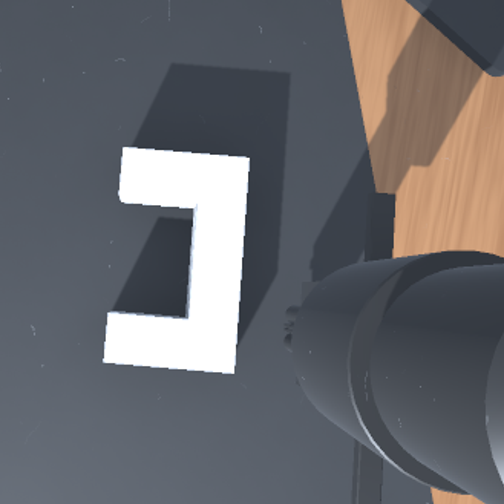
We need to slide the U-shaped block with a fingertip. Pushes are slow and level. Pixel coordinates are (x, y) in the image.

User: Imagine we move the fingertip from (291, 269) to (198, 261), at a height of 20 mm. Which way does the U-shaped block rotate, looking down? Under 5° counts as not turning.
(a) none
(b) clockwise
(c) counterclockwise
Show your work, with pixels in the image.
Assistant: In the image, it goes mostly left.
The center of mass is at (188, 260).
The push's line passes through the center of mass.
Pushing left, through the center of mass, slides it with almost no turn.
Answer: a
